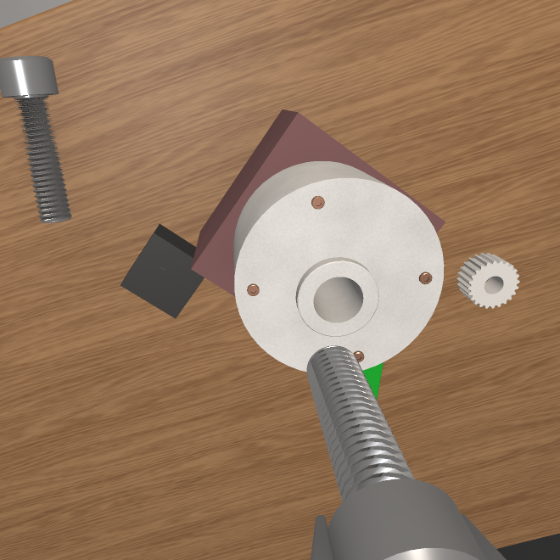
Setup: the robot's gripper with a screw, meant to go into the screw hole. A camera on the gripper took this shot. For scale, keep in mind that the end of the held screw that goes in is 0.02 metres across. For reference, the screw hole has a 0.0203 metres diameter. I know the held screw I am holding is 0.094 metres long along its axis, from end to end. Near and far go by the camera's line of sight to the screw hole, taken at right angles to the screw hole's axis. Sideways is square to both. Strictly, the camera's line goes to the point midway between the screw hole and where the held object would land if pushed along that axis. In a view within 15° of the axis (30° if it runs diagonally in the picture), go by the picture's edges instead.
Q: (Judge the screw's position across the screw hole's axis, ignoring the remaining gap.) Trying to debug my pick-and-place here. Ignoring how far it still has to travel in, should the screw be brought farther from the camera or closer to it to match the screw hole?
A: Closer

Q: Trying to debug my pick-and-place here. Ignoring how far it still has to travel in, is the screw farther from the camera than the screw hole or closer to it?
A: Farther

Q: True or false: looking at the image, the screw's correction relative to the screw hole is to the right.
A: True
